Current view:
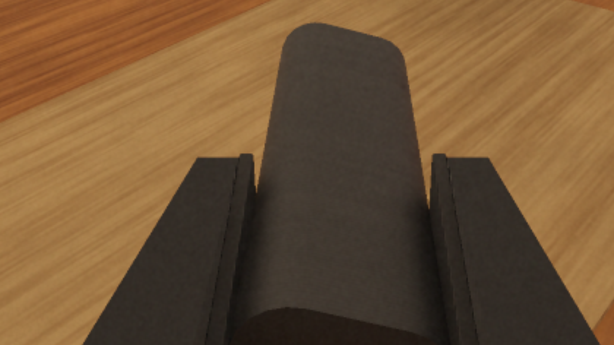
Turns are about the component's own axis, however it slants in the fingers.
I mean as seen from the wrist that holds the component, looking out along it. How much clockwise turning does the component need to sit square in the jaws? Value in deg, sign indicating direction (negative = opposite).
-15.3

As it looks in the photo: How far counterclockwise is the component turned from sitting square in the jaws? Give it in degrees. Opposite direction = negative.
-15.3

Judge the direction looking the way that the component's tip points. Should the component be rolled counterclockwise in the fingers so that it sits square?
yes

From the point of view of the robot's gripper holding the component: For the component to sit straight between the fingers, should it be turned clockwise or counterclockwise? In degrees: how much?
counterclockwise, 15.3 degrees
